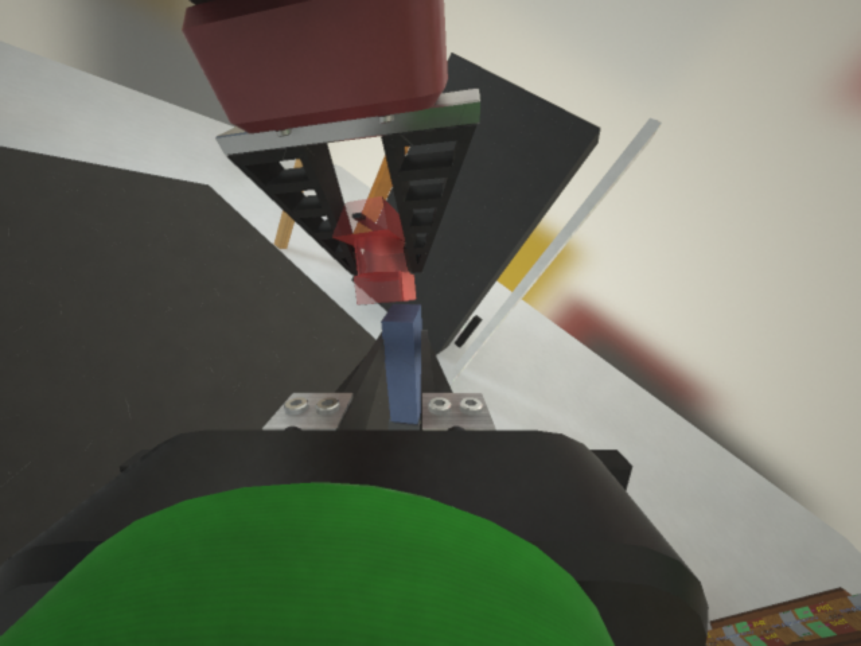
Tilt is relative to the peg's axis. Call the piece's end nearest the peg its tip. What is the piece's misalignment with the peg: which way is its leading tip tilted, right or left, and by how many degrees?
Right, 2 degrees
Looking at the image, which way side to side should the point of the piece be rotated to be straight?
Left
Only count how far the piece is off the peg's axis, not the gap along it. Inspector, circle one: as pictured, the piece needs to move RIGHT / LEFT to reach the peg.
Right
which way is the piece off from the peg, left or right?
left
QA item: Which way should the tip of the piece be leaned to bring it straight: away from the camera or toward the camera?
The tip should be leaned 20° away from the camera.
